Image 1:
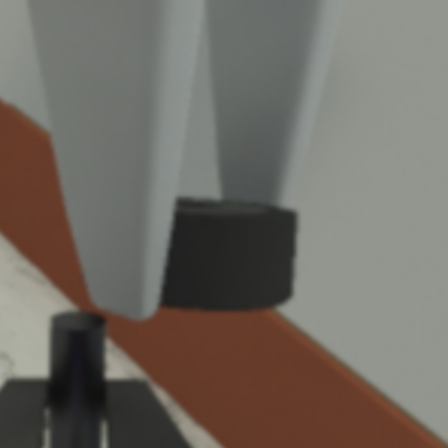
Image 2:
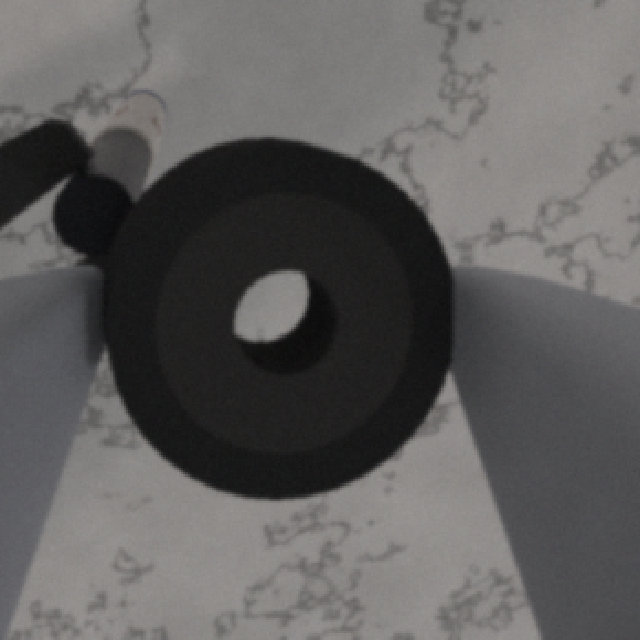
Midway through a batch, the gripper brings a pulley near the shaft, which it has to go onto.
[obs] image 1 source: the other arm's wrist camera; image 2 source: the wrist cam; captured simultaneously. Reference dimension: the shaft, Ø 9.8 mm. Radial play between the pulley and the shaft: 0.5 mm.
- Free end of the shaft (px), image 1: (78, 319)
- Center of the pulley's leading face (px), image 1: (186, 289)
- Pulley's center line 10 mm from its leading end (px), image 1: (189, 234)
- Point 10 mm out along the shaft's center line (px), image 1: (79, 262)
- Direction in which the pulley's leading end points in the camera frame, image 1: [-0.05, 1.00, 0.04]
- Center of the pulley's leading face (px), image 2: (262, 295)
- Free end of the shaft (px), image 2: (93, 215)
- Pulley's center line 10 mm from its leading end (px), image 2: (277, 312)
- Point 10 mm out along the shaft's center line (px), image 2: (86, 230)
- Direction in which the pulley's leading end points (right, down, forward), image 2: [-0.18, -0.03, 0.98]
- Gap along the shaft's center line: 3 mm
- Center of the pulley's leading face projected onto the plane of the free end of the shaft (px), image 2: (260, 290)
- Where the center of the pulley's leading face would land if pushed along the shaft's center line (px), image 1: (185, 304)
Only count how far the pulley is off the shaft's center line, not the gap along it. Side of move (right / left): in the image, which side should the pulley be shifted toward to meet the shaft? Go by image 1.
Left
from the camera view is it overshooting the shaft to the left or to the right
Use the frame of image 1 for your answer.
to the right
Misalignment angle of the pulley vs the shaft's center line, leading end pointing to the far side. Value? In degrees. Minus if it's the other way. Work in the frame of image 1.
-6
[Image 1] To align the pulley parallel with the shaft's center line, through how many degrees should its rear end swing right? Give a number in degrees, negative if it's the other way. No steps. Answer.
-1
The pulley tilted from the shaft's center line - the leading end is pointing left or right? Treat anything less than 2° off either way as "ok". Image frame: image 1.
ok
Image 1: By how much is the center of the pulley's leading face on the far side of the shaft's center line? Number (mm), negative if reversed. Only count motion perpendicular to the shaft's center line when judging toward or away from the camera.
11
